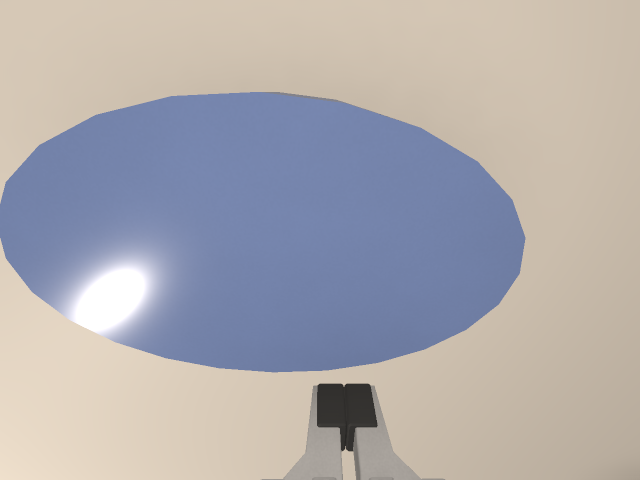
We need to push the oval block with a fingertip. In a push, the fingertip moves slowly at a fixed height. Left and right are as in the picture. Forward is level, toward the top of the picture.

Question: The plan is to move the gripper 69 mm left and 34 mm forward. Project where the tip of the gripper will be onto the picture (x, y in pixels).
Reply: (140, 331)

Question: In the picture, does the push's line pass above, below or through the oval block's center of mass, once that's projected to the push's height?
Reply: Below it

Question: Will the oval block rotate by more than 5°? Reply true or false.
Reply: true

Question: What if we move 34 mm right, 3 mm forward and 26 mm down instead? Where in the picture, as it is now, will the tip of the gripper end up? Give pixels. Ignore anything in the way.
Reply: (412, 340)

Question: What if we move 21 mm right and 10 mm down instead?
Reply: (392, 374)

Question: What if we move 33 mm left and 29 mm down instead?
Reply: (268, 339)

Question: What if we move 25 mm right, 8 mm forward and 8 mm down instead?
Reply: (405, 365)

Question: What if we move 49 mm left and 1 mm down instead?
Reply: (218, 395)

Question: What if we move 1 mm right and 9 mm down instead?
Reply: (343, 377)
